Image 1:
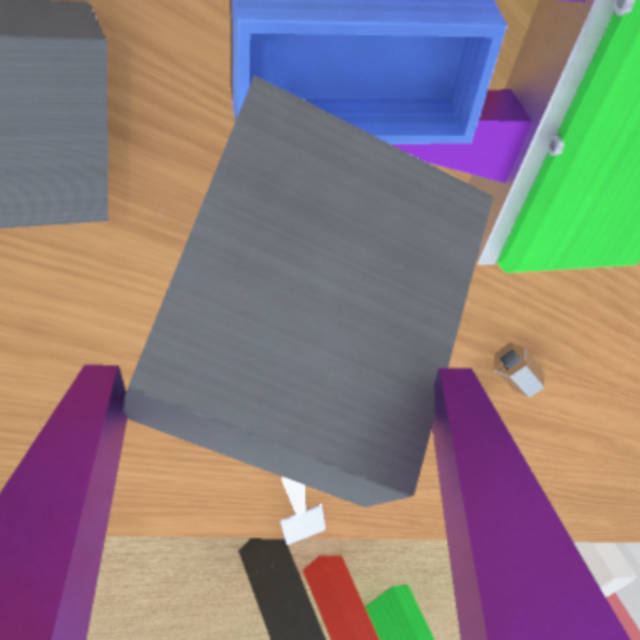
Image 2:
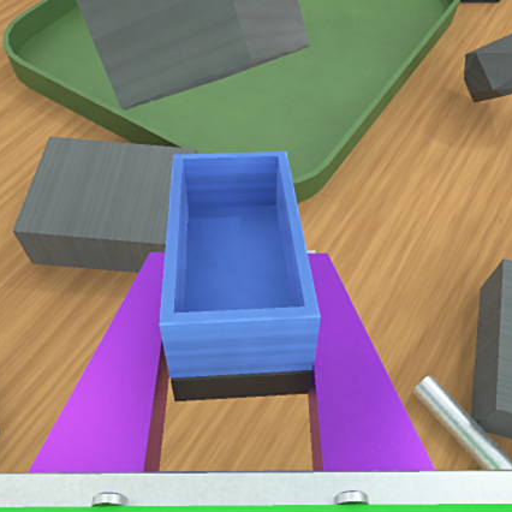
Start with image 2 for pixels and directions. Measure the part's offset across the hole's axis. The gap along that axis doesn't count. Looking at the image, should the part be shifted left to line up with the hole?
Yes
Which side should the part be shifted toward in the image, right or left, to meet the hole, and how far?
Left, 0.7 mm
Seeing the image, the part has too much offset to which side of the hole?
The right
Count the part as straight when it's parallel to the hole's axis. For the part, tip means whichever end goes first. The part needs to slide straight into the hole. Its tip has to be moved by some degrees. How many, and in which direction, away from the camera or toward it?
23 degrees, away from the camera.
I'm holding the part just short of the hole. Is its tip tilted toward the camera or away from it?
Toward the camera.
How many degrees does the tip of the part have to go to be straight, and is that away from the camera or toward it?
23°, away from the camera
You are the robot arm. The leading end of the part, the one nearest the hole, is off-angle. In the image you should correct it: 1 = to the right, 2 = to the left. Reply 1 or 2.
2
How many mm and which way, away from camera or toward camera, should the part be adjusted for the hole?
6.4 mm toward the camera.
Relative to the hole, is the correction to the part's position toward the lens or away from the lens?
Toward the lens
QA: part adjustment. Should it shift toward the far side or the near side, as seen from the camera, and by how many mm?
Near side, 6.4 mm
